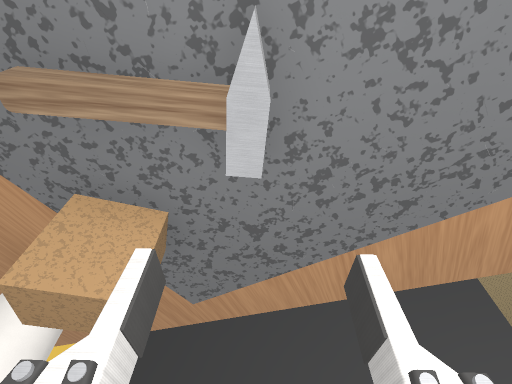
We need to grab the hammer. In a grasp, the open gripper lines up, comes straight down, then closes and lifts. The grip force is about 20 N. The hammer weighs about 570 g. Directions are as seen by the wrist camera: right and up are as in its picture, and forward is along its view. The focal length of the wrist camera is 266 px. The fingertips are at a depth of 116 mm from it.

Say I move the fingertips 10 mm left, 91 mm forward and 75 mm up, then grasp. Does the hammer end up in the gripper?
Yes.

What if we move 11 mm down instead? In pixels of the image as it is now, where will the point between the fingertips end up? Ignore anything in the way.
[255, 294]

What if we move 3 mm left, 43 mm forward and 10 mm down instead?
[250, 264]
